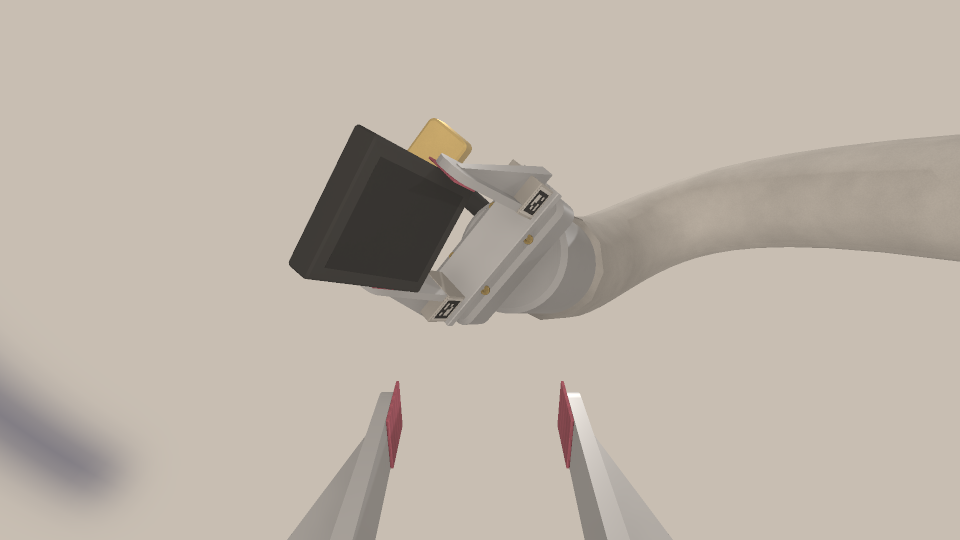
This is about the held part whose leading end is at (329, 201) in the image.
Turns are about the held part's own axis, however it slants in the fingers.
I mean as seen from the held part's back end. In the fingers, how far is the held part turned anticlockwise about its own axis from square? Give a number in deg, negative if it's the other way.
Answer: -12
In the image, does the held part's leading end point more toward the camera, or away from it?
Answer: toward
